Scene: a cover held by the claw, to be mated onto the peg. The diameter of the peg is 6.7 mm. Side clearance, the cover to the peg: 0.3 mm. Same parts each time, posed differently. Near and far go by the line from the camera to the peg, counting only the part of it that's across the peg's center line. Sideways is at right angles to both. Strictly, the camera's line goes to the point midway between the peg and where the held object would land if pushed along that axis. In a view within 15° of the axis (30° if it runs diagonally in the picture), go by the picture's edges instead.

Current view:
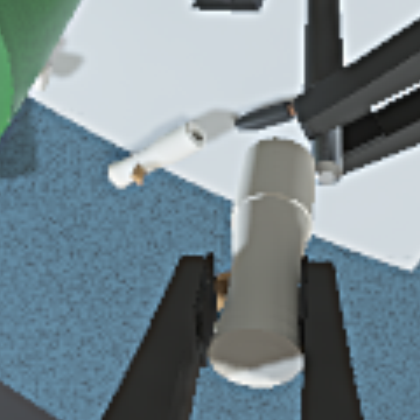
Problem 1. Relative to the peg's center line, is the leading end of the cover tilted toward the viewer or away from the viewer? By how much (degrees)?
3° away

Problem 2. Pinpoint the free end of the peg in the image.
(326, 178)

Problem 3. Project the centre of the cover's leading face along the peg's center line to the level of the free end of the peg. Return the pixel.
(279, 160)

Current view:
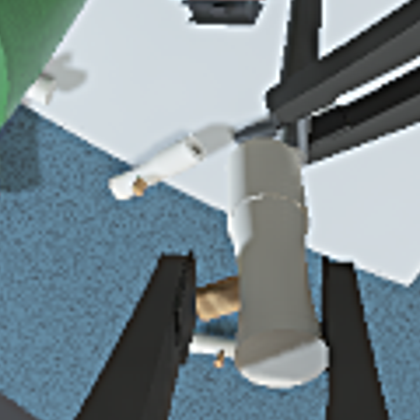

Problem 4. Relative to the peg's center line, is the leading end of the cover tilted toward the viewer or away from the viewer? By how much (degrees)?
1° away

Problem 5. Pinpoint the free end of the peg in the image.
(291, 163)

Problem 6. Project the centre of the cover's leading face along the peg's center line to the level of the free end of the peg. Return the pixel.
(267, 136)

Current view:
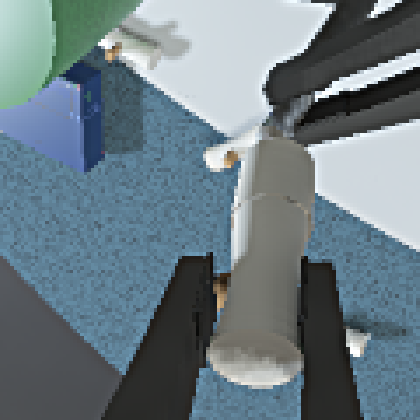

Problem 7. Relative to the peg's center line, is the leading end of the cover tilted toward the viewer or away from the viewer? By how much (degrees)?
8° away

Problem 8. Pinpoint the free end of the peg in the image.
(268, 142)

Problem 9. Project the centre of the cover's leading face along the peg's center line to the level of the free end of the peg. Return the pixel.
(290, 146)

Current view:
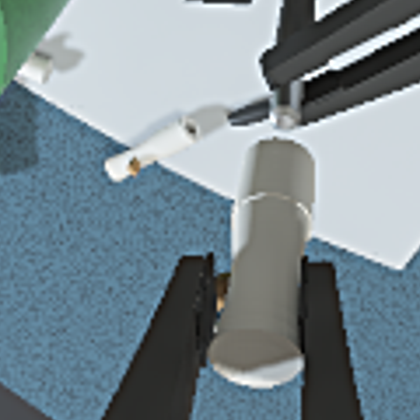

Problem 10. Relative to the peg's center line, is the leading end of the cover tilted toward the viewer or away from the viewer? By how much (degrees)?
0°

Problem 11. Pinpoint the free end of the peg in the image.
(284, 122)

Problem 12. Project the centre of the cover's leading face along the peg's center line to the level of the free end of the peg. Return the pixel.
(284, 122)

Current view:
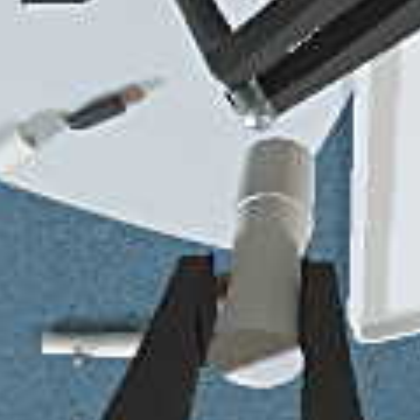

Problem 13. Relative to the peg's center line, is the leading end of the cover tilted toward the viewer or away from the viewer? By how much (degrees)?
10° away

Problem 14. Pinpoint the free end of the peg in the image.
(262, 122)

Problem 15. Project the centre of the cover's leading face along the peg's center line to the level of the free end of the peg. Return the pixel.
(261, 136)

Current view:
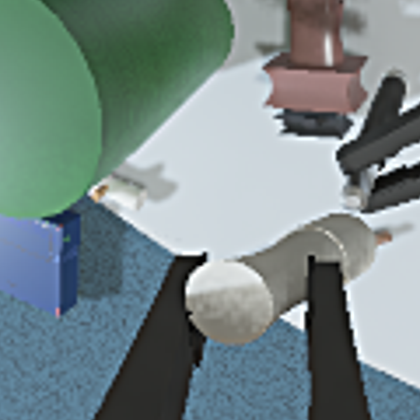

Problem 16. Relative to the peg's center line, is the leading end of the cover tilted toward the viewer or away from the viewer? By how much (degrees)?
12° away

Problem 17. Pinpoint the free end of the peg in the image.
(352, 202)

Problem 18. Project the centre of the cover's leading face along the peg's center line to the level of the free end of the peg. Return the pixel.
(359, 197)

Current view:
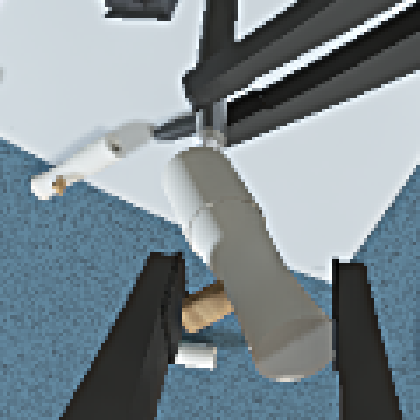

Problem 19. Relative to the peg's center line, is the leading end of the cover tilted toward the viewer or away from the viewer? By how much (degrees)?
4° away

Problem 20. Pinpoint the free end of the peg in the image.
(209, 144)

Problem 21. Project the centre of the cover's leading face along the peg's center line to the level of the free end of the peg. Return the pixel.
(201, 138)

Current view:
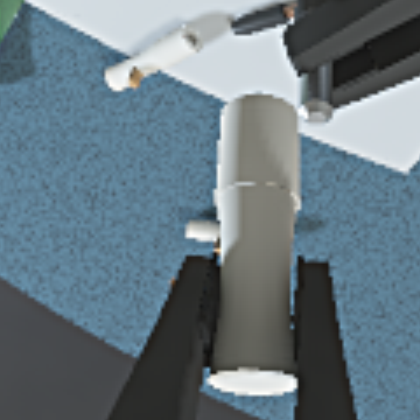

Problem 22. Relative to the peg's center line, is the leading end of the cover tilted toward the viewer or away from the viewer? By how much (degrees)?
12° toward

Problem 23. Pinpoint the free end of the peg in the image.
(316, 118)

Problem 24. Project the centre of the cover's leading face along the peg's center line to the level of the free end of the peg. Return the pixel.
(261, 101)
